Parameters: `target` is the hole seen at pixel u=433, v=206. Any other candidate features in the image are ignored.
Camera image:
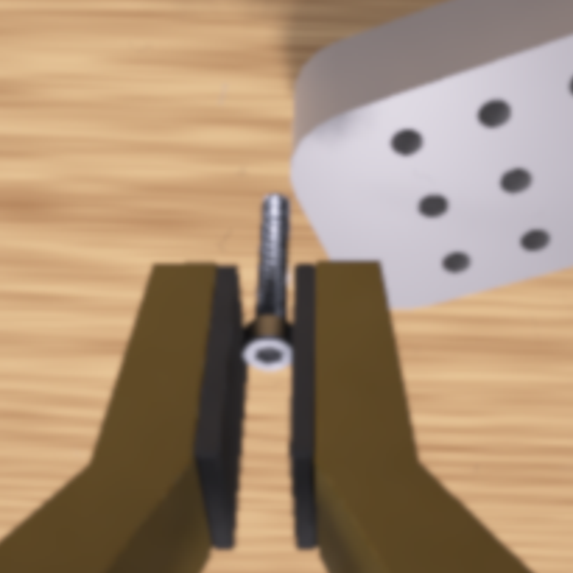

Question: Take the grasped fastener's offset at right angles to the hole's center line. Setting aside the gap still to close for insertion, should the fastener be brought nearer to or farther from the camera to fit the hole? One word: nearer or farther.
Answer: farther

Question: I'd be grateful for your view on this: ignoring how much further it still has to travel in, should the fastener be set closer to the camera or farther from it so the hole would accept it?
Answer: farther

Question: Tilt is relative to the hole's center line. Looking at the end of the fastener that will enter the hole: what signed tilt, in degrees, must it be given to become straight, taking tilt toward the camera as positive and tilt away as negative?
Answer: -2°

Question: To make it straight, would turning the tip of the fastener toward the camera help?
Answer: No

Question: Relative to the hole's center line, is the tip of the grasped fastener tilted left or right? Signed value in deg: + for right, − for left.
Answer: 0
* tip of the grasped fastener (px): (276, 203)
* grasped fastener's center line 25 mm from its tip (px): (269, 351)
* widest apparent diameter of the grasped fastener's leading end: 29 px
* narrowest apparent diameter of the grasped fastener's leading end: 21 px
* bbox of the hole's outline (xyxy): [417, 193, 449, 218]
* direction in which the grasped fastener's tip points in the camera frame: [0.01, -0.70, 0.72]
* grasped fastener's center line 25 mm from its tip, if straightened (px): (268, 345)
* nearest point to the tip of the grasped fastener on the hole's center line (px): (438, 239)
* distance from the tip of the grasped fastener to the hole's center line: 23.1 mm
